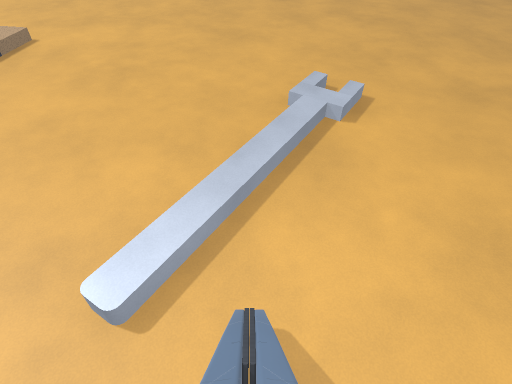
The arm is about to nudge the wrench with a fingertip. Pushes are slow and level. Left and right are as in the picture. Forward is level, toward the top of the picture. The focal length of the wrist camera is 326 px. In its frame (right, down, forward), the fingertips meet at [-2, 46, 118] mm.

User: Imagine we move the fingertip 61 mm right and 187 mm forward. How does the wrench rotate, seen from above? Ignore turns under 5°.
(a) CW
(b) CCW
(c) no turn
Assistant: b
